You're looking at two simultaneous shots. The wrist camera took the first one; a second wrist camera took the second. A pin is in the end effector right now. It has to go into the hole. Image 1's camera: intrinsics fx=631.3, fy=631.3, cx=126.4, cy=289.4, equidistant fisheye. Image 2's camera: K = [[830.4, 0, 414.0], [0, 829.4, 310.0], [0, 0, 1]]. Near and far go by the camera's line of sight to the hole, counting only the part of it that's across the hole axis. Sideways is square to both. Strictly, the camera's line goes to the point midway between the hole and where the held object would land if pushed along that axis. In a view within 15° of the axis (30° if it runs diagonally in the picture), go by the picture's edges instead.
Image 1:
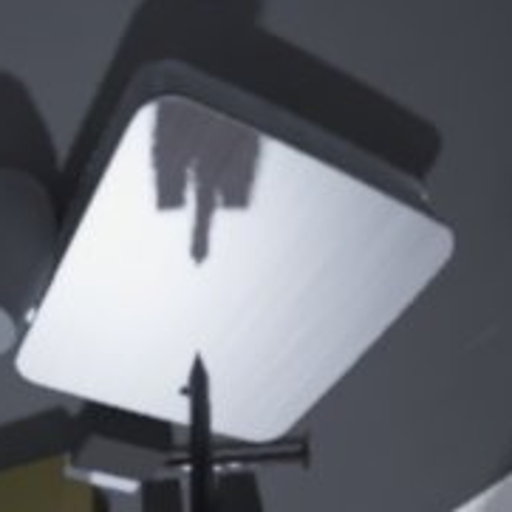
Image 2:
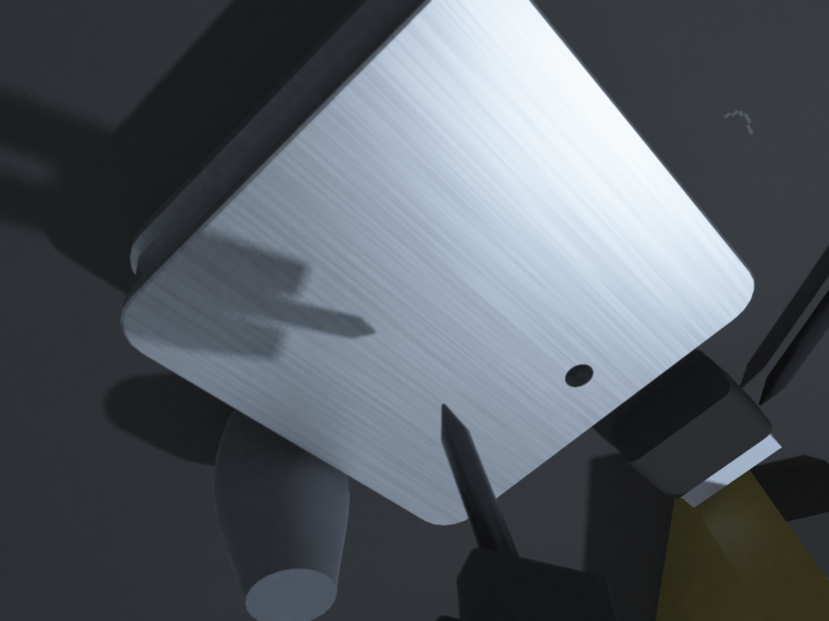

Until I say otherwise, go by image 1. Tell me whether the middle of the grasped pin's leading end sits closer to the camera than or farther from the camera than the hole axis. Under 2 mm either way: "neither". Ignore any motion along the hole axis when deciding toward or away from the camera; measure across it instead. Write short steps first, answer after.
Image 1: tip at (197, 350), hole at (188, 390)
Image 2: tip at (443, 405), hole at (579, 375)
Let g be the gap along the axis, d the offset away from image 1's camera, and s the offset to the right in image 1
s ≈ 2.5 mm
In image 1 it looks -6.8 mm out along the axis: 0.77 g + 0.63 d - 0.01 s = -6.8
In image 2 it looks -17.5 mm across the axis (right is positive): 0.72 d + 0.69 s = -17.5
Solving: g = 13.0 mm, d = -26.7 mm
Answer: Closer

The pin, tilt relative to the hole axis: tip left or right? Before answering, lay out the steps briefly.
Tip at (197, 350)
20 mm back along its center line: (201, 450)
If it were straight, that would be at (207, 445)
The difference has a component of 6.3 px left
At about 6.49 px/mm, that's 6.3 / 6.49 = 1.0 mm
Its rear end leans asin(1.0 / 20) = 3° that way, so its tip points right
Answer: Right

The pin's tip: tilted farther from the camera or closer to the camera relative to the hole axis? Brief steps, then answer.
If it were straight, the pin would be seen about 47° from end-on
It's seen about 51° from end-on
Its rear end leans 51 - 47 = 4° farther from the camera, so its tip points closer to the camera
Answer: Closer

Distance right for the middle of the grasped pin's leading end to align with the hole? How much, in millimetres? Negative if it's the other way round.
-2.5

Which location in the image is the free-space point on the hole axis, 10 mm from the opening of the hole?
(191, 427)

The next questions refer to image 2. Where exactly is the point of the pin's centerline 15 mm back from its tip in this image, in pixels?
(476, 493)

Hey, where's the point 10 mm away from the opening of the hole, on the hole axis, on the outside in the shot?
(603, 419)

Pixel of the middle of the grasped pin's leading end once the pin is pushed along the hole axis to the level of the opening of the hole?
(424, 346)

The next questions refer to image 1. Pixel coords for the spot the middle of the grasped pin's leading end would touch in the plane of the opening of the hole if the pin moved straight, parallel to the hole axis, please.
(192, 301)

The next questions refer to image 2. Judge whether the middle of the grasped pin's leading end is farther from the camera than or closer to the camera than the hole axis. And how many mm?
18.1 mm closer
